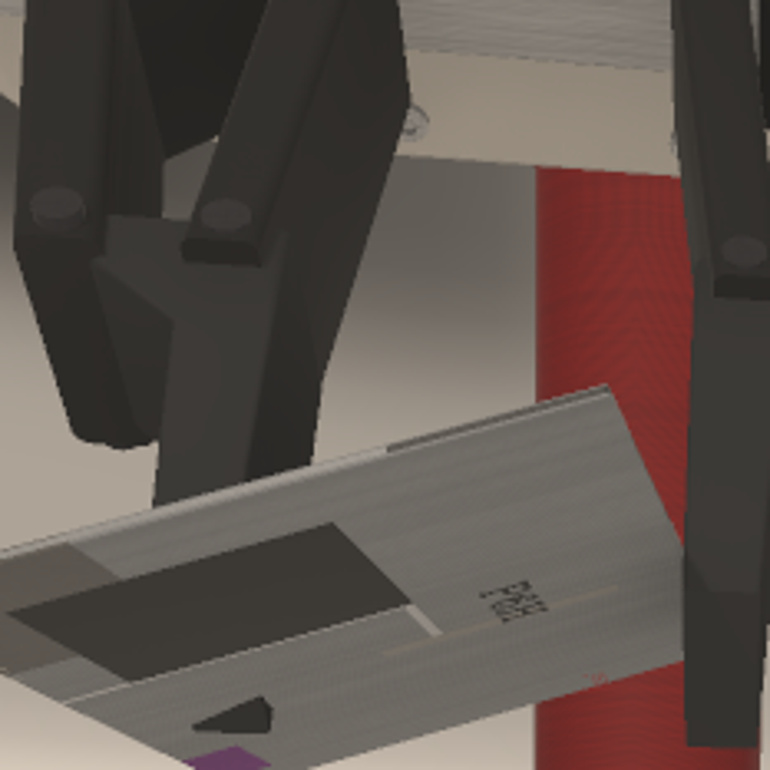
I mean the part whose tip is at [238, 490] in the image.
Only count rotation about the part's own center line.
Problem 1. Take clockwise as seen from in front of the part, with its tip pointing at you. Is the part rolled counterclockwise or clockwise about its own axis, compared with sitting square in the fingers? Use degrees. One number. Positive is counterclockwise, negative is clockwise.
17.8
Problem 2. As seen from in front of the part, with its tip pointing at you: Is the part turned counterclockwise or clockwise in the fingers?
Counterclockwise
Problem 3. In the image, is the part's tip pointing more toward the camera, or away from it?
Toward
